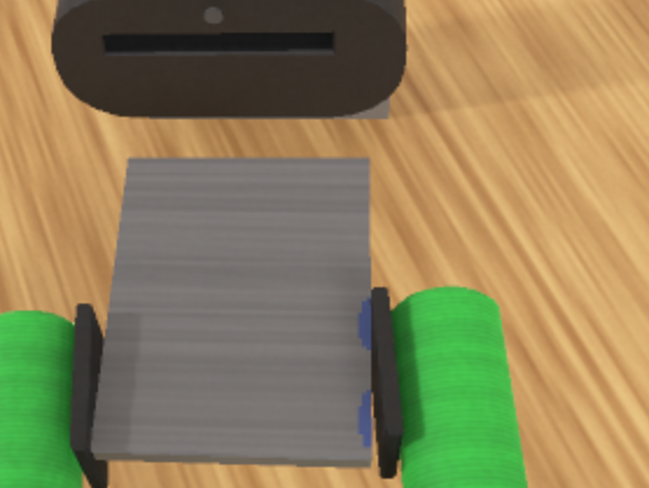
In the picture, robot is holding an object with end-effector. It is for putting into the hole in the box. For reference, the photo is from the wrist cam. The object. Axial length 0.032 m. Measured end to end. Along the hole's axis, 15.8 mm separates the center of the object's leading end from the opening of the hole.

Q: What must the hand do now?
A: Move the object 4.1 mm left. Then slide it straight in.
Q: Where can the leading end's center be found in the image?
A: x=248, y=162
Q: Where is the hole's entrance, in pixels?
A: x=216, y=44
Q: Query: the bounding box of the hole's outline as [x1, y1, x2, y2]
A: [101, 34, 332, 54]
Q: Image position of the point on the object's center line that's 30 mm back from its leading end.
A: x=231, y=438
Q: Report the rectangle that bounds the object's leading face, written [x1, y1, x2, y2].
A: [128, 155, 369, 169]
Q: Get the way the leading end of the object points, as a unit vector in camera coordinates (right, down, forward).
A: [0.07, -0.85, 0.53]
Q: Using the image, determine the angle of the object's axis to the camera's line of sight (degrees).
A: 52.4 deg
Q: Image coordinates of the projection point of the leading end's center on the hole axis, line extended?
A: x=206, y=161
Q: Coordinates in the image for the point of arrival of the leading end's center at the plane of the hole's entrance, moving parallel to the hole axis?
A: x=255, y=44
